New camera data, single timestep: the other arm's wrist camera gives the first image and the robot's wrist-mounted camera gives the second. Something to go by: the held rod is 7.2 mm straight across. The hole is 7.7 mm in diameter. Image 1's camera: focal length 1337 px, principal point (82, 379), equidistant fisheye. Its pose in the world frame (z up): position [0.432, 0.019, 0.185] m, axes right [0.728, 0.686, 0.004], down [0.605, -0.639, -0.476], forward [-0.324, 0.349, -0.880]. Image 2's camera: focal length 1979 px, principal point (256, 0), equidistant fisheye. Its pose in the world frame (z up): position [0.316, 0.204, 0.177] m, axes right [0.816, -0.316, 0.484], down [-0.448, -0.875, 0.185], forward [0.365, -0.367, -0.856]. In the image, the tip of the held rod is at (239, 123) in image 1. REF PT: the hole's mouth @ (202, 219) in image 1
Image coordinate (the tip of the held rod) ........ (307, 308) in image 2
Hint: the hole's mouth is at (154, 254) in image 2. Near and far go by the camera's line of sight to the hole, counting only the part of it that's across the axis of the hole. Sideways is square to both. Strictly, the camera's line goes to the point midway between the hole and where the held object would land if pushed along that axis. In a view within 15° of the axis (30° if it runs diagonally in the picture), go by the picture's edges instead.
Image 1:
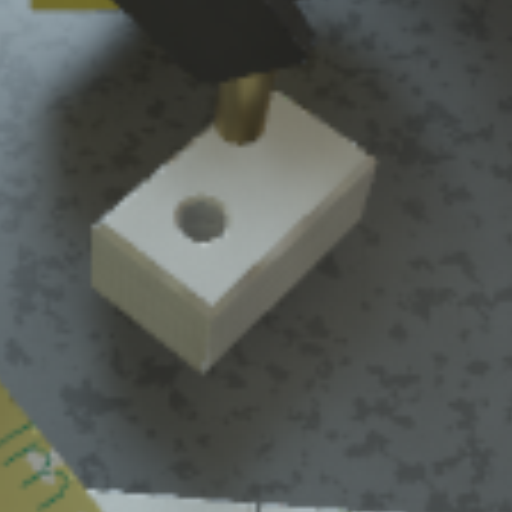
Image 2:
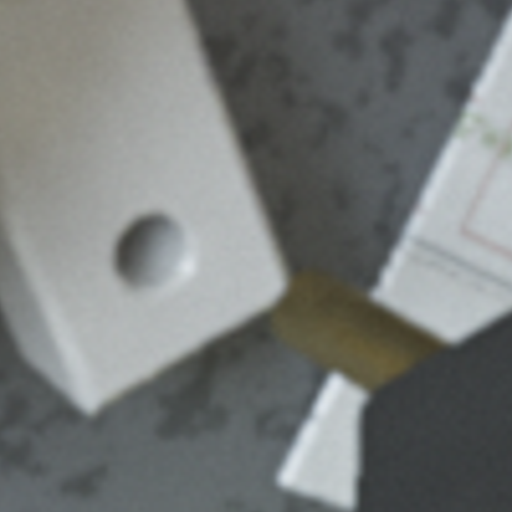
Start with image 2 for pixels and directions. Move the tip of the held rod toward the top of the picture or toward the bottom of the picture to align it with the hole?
Down

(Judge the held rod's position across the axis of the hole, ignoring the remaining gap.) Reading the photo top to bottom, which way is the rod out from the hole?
Toward the top

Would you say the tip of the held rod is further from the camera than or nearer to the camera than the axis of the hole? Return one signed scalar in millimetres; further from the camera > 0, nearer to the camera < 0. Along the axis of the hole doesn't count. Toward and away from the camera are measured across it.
0.4

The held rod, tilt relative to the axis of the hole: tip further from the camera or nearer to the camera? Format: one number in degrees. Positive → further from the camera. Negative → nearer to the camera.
-6

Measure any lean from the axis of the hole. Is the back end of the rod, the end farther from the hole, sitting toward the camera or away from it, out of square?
Away from it

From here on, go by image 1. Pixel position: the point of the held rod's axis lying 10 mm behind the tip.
(246, 82)

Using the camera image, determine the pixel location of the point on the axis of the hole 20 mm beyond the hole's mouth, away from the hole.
(213, 137)

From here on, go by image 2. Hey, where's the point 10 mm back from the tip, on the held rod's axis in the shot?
(379, 351)

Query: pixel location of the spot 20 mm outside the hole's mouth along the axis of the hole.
(257, 322)

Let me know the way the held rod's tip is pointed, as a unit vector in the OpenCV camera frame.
[-0.56, -0.22, 0.80]

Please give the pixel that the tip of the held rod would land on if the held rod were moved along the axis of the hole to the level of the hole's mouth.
(176, 227)

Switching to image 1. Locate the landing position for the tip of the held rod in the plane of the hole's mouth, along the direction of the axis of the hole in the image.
(223, 224)
